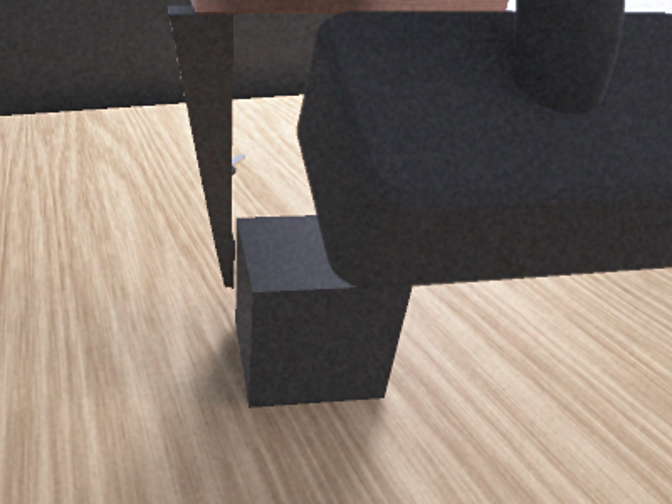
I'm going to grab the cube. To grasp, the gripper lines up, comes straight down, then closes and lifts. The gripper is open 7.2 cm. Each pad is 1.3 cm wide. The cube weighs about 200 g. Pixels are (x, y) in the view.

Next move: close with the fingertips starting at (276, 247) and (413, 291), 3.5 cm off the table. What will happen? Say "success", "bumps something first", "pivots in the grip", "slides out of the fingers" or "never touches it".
slides out of the fingers
